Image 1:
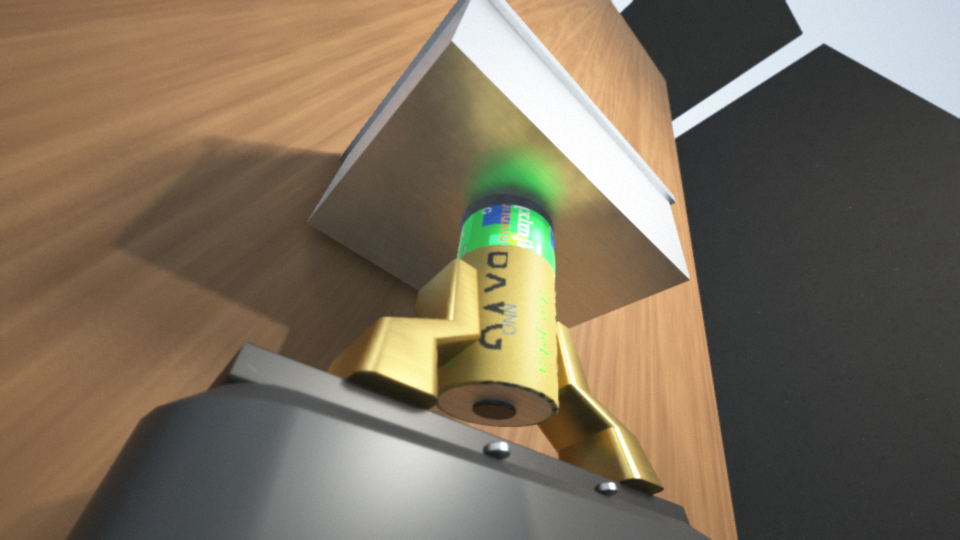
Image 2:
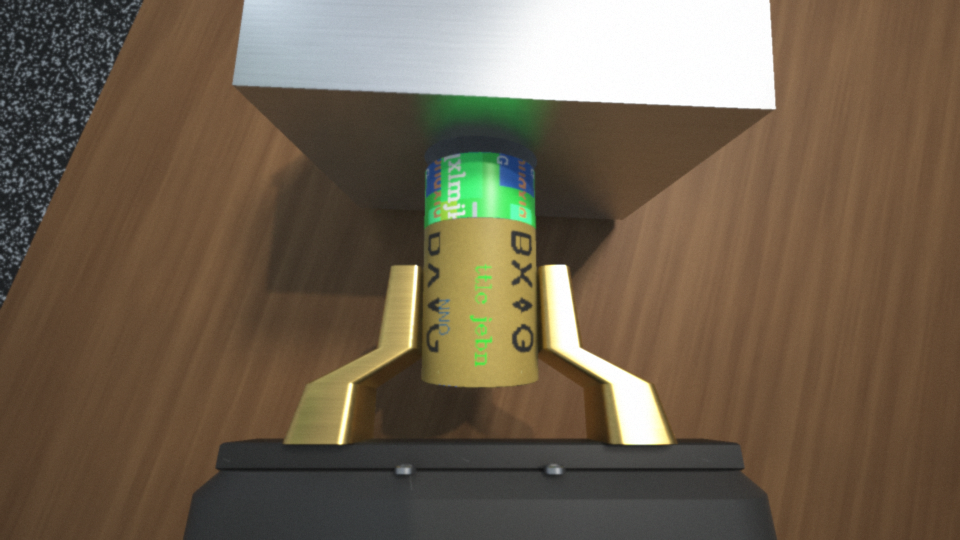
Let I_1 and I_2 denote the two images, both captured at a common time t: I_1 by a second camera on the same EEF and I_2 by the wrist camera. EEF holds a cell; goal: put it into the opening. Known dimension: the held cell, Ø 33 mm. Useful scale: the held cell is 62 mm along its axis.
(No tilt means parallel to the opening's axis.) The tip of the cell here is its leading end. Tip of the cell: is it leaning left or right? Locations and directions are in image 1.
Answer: Left.
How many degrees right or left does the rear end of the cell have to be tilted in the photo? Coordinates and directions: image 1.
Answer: 2.1° left.
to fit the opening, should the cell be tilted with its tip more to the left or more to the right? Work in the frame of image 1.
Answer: right
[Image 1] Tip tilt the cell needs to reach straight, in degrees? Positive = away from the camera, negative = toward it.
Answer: +1.7°
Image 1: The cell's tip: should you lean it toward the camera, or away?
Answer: away
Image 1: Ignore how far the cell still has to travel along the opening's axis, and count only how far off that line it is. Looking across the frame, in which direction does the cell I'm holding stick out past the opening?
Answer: To the right.
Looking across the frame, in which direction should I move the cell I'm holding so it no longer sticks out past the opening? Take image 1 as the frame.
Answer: To the left.
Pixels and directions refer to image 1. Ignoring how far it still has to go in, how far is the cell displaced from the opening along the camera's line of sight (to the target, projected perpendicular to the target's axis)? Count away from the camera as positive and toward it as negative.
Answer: -1 mm
